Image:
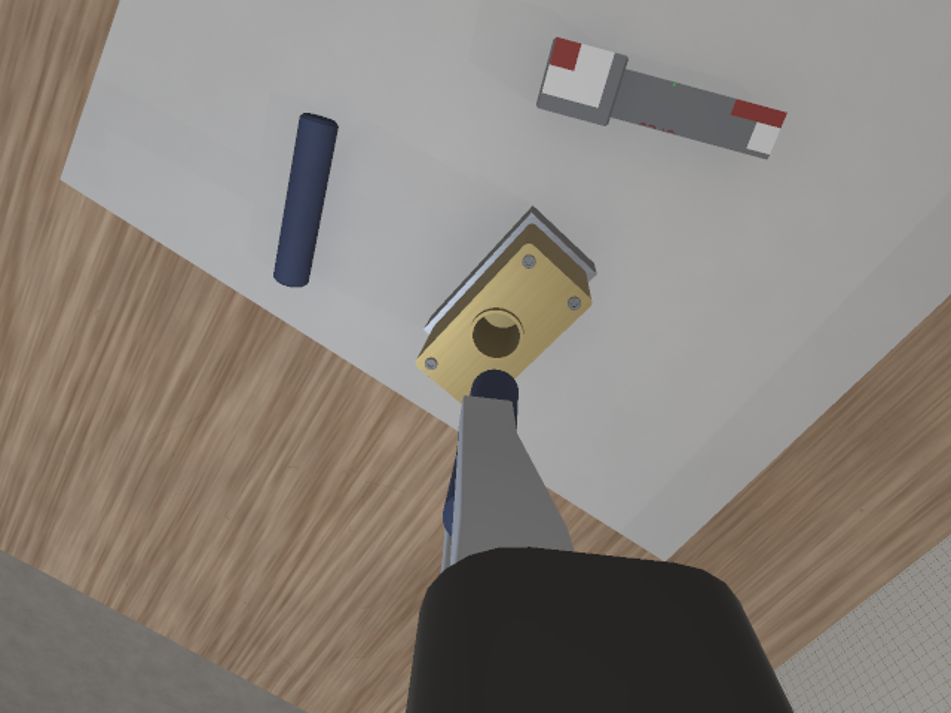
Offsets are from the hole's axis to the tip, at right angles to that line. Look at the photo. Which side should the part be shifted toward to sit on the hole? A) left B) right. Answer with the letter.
A
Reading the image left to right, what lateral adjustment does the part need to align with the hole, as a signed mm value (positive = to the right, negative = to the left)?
-3.8 mm
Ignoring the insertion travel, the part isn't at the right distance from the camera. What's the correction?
Bring it closer to the camera.
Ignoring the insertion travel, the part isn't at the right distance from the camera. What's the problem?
It's too far from the camera.
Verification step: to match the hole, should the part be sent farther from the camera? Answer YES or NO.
NO
